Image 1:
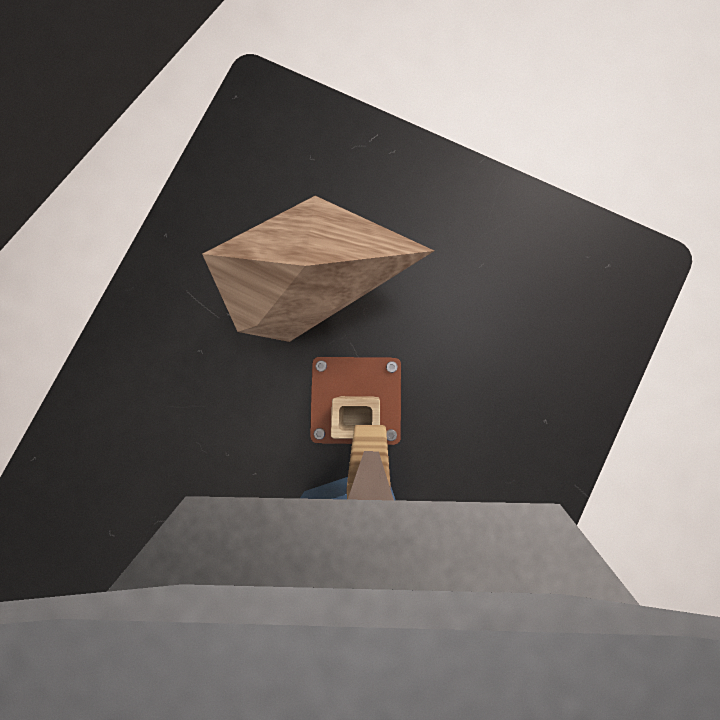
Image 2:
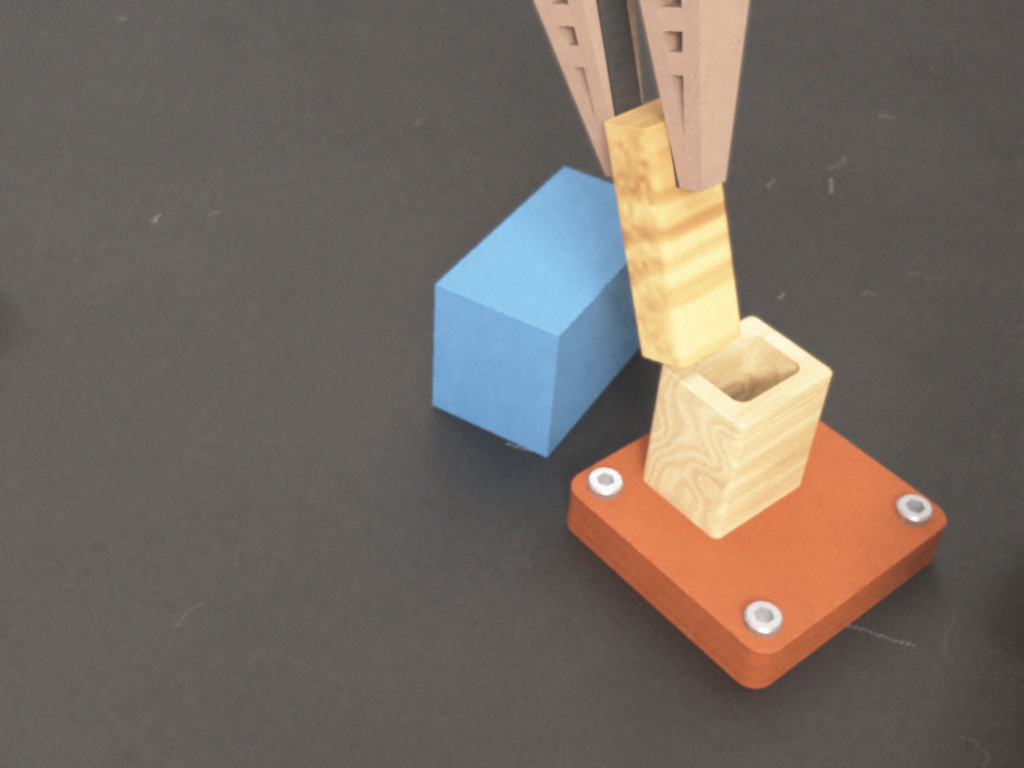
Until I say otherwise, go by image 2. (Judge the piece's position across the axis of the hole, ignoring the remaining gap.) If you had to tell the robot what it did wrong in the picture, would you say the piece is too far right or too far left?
I'd say it's too far left.

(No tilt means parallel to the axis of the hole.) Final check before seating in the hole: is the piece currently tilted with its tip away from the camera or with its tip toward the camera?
It is tilted with its tip 12° toward the camera.

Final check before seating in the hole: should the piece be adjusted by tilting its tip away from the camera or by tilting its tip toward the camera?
It should be adjusted by tilting its tip 12° away from the camera.

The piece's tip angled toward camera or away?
toward

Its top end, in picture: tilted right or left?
left

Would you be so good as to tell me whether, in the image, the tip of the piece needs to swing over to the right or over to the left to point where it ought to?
It needs to swing 17° over to the left.
